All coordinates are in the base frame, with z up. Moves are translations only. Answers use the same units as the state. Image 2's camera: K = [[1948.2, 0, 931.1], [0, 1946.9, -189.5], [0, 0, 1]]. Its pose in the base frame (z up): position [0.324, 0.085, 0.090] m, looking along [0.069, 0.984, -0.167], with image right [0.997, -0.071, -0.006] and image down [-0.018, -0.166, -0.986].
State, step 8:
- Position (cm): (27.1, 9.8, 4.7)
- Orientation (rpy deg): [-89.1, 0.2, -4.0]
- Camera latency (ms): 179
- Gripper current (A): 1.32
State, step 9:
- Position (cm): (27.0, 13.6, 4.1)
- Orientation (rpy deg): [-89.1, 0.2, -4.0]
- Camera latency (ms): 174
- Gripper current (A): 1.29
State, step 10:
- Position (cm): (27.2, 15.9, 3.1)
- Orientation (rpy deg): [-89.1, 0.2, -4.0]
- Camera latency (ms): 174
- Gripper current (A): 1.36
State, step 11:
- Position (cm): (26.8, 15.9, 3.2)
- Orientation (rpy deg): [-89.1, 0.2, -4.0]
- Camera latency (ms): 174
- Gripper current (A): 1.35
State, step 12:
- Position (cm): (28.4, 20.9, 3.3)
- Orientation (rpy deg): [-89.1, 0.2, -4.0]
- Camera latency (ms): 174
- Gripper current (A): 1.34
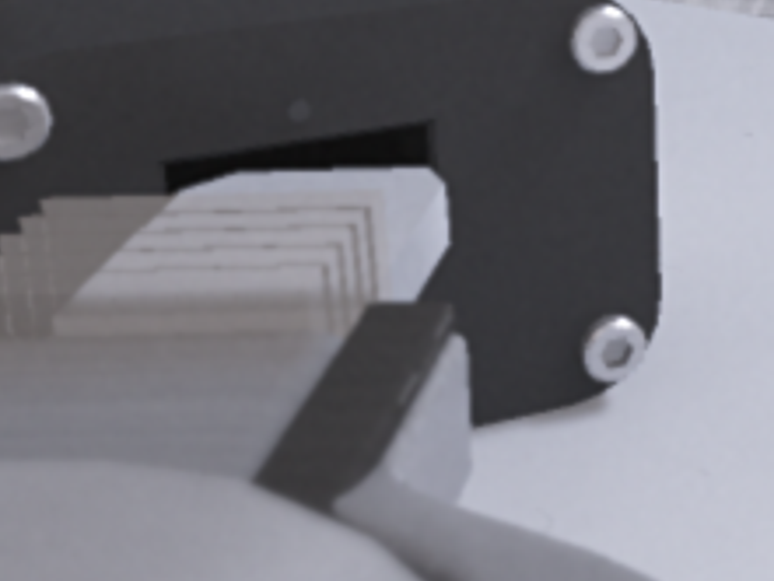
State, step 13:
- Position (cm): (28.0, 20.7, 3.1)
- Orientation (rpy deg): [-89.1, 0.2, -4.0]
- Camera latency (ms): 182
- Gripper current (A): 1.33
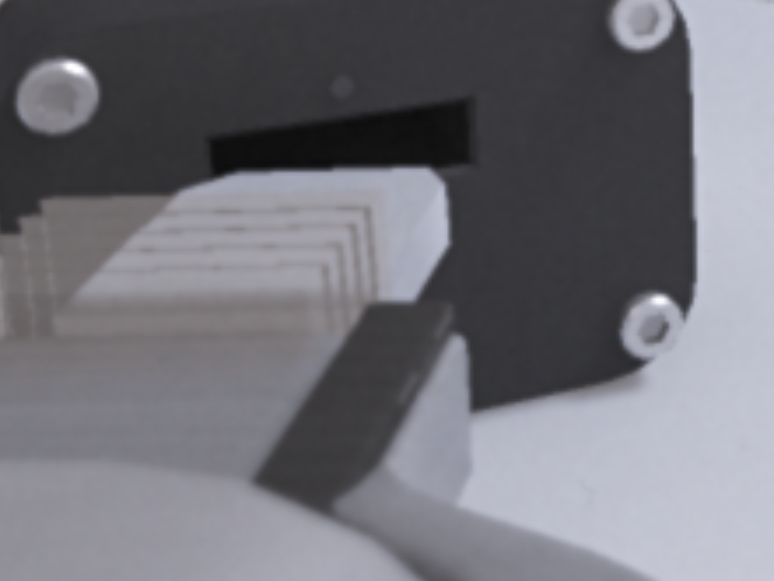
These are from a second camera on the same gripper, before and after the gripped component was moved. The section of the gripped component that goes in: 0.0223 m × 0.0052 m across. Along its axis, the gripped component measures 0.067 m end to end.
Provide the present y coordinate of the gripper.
20.7
